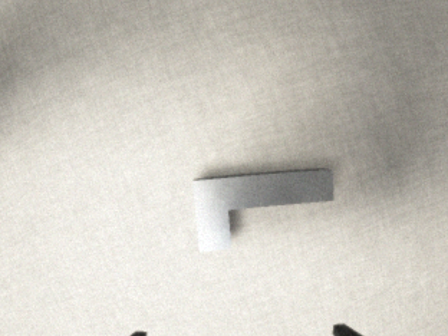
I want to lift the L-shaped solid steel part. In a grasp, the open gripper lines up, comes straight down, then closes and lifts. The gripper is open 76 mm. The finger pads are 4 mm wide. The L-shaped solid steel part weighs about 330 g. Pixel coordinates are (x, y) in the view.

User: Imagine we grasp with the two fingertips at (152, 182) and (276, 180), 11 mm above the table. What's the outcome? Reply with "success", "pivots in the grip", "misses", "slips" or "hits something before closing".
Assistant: hits something before closing
